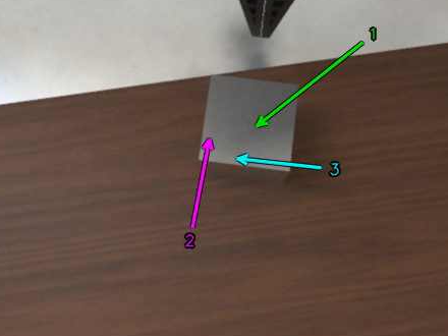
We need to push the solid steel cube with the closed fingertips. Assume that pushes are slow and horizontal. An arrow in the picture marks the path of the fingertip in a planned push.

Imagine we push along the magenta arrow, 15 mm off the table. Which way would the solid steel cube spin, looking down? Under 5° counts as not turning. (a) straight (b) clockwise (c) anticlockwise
b
